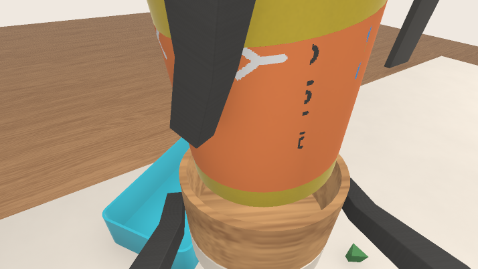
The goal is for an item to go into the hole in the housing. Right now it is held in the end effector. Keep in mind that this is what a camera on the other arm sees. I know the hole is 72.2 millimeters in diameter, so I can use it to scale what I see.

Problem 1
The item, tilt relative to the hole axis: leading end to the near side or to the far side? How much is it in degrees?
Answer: far side, 8°

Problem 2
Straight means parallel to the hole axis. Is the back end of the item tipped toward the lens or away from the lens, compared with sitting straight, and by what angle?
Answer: Toward the lens, 8°

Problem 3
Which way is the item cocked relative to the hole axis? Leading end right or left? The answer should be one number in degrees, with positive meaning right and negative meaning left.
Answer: +4

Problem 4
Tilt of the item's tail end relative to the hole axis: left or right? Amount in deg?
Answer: left, 4°
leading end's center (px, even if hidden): (262, 154)
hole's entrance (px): (261, 164)
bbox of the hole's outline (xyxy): [186, 126, 341, 223]
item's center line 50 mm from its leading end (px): (262, 35)
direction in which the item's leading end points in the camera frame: [0.12, 0.62, 0.78]
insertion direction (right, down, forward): [0.04, 0.72, 0.70]
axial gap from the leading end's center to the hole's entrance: 6 mm
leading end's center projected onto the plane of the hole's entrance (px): (261, 164)
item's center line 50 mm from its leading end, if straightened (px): (273, 28)
